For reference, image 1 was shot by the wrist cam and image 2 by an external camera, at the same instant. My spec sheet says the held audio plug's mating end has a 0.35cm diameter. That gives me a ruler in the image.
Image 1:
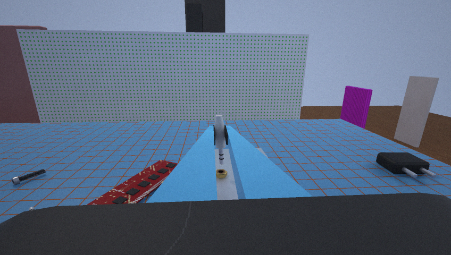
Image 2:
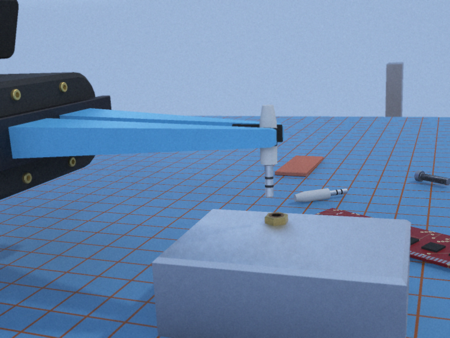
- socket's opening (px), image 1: [220, 171]
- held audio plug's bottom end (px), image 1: [221, 163]
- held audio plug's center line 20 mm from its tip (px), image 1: [220, 139]
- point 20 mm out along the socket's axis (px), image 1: [220, 147]
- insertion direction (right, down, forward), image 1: [-0.01, 0.96, 0.29]
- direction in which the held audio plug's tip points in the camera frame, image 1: [0.05, 0.95, 0.30]
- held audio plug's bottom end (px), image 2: [269, 196]
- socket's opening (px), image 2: [276, 215]
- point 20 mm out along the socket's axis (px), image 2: [275, 168]
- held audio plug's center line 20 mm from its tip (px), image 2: [268, 149]
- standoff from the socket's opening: 8.0 mm
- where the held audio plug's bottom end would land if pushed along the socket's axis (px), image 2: [270, 215]
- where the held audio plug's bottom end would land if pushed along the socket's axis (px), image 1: [221, 173]
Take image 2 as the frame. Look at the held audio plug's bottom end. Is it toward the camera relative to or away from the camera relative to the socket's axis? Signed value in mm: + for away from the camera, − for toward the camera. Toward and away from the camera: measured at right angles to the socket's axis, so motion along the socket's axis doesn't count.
0.1
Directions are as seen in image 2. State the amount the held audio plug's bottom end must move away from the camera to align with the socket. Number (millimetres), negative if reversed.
-0.1
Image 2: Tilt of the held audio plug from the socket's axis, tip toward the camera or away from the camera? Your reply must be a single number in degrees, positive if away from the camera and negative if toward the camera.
-3
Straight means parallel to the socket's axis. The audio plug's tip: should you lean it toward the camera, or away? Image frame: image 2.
away
